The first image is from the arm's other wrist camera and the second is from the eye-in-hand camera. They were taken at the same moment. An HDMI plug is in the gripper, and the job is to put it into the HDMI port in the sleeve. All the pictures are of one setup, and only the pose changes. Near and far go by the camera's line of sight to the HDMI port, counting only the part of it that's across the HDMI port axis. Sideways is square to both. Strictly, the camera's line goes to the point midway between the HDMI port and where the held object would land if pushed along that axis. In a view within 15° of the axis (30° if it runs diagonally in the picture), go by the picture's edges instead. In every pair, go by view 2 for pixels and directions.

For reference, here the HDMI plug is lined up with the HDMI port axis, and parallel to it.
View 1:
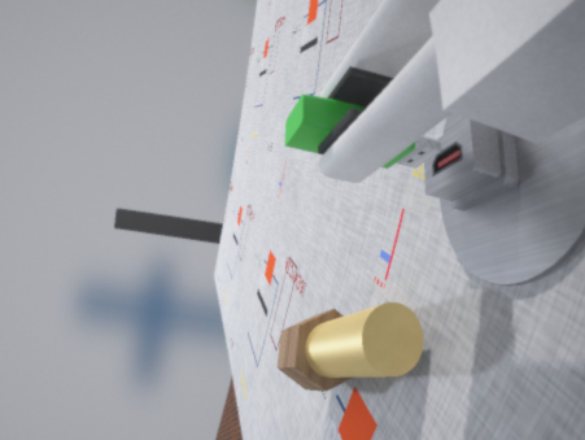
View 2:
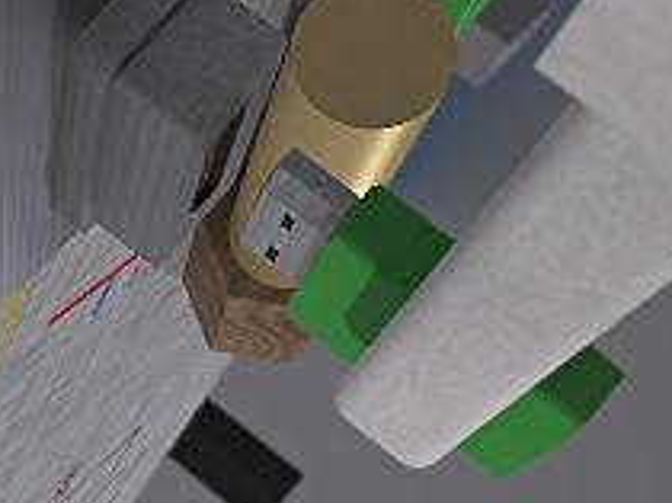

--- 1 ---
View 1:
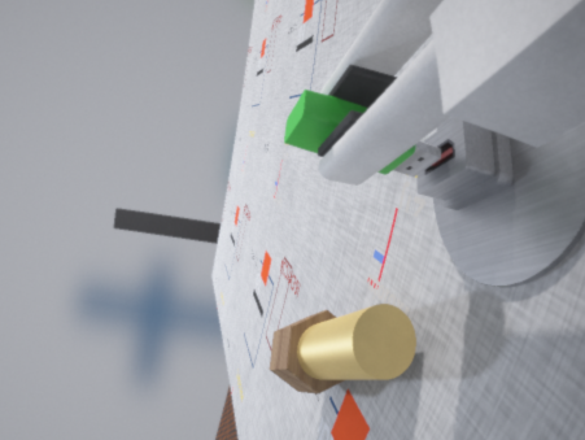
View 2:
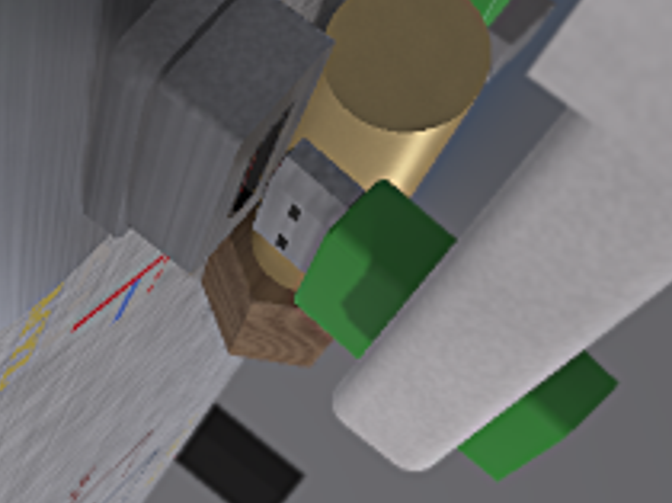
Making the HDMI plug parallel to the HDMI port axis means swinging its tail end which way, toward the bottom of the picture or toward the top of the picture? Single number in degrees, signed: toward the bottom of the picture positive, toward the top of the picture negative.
-3

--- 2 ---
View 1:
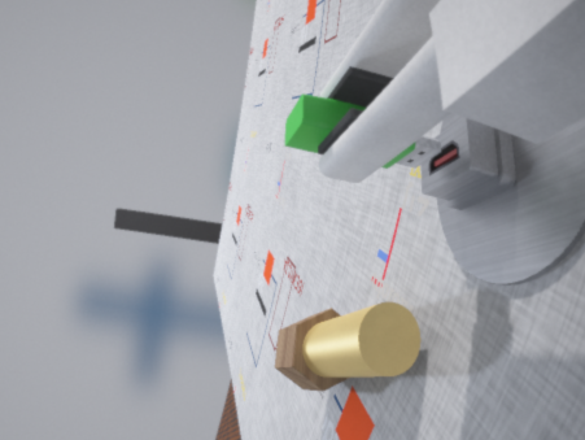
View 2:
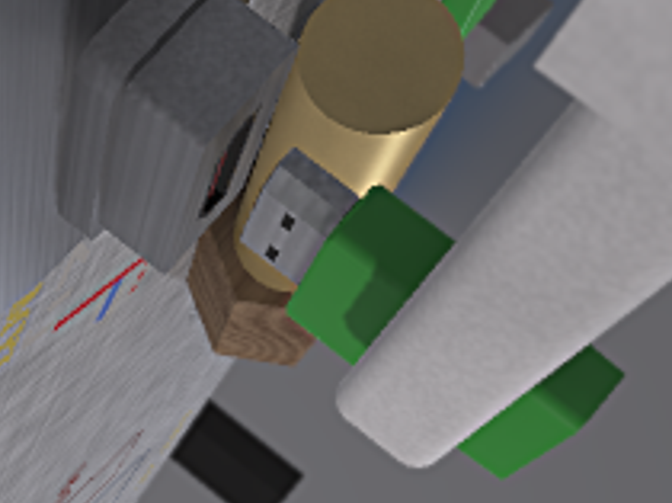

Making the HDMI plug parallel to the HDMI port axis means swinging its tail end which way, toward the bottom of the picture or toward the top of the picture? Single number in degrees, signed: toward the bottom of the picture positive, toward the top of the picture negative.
0

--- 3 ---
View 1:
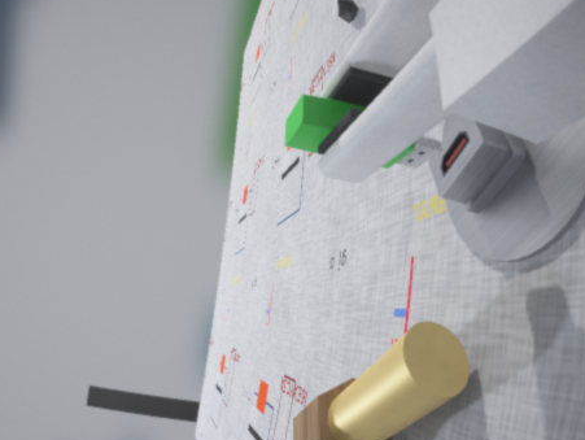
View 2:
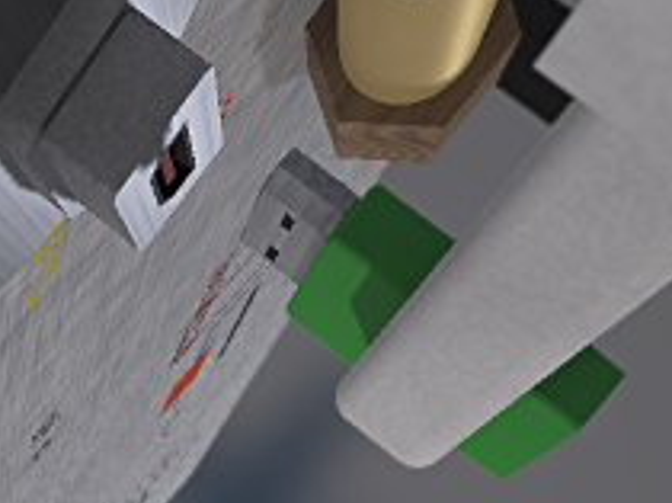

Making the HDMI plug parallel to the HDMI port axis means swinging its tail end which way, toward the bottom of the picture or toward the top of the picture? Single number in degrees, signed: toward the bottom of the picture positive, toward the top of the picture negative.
0
